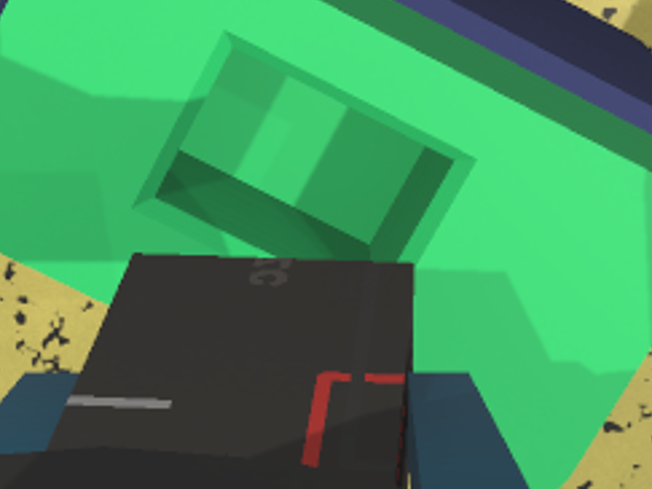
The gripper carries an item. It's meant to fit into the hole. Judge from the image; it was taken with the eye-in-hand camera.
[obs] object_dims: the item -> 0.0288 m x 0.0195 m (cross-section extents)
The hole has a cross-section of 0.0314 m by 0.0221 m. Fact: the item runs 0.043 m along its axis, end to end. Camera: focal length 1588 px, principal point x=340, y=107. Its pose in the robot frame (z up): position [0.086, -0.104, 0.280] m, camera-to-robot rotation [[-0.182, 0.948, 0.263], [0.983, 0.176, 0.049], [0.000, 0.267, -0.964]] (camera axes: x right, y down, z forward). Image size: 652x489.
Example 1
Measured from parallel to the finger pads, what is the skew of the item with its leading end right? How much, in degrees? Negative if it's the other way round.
+5
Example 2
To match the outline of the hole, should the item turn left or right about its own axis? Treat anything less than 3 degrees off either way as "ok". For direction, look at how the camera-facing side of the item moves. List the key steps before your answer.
Across its leading end, its midline runs from x=149, y=331 to x=404, y=341
Matched to the hole, that would run from x=160, y=279 to x=388, y=392
So it's rolled about 28° left
Final answer: Right
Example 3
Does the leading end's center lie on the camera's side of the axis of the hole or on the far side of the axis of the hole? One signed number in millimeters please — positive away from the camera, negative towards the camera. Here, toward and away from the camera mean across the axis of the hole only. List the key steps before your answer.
Leading end at x=275, y=336, hole at x=303, y=183
Gap along the axis ≈ 35.5 mm
Pushed straight in, it lands at x=286, y=222
Its miss has a component of 39.7 px away from the camera
Scale that way ≈ 7.54 px/mm
Offset = 39.7 / 7.54 = 5.3 mm
Final answer: +5.3
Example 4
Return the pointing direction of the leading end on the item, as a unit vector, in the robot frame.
[-0.13, 0.06, -0.99]
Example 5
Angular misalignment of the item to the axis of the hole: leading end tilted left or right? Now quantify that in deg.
4 degrees right
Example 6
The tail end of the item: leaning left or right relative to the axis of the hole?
Left
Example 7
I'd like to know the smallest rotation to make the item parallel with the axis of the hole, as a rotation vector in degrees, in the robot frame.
[-4, -7, 0]
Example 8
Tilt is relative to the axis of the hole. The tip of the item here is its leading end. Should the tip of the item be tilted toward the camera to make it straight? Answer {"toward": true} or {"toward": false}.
{"toward": false}
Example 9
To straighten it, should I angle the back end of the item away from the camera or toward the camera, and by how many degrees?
Toward the camera, 7 degrees
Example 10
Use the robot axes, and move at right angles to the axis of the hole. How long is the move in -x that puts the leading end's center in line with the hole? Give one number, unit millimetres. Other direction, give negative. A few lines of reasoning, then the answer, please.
Move right ≈ 1.7 mm, along [-0.10, 1.00, 0.00]
Move away from the camera ≈ -5.3 mm, along [1.00, 0.10, 0.00]
x: 1.7 × -0.1 + -5.3 × 1.0 = -5.5 mm
Final answer: +5.5
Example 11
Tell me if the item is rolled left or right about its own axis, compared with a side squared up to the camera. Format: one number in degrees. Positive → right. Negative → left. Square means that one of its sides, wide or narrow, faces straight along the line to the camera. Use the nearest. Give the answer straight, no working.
-13
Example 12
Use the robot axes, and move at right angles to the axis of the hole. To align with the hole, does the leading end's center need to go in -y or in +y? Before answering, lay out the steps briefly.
Move right ≈ 1.7 mm, along [-0.10, 1.00, 0.00]
Move away from the camera ≈ -5.3 mm, along [1.00, 0.10, 0.00]
y: 1.7 × 1.0 + -5.3 × 0.1 = 1.2 mm
Final answer: +y
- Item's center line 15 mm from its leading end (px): x=256, y=416
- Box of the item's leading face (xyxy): [144, 257, 405, 413]
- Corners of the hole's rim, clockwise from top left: x=231, y=51, x=455, y=165, x=372, y=310, x=152, y=202
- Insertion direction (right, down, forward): [0.00, -0.27, 0.96]
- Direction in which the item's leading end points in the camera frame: [0.08, -0.38, 0.92]
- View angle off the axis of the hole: 18 degrees
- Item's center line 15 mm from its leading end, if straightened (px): x=269, y=400
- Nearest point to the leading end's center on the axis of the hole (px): x=295, y=291
